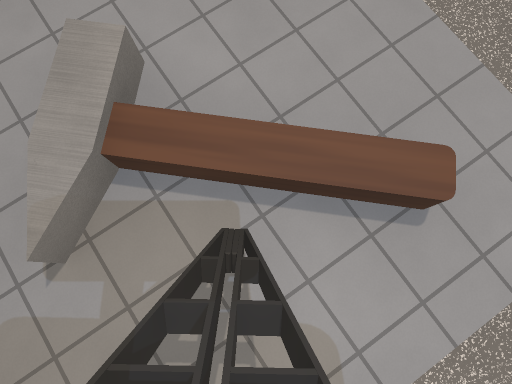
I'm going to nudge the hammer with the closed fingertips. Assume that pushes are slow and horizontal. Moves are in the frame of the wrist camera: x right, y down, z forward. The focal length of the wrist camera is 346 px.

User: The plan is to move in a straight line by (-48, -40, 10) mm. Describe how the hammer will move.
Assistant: It slides, and turns counterclockwise by about 10° (seen from above).

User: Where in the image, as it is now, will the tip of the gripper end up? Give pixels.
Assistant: (131, 147)

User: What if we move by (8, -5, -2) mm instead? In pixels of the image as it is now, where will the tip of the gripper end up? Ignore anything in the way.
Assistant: (252, 225)
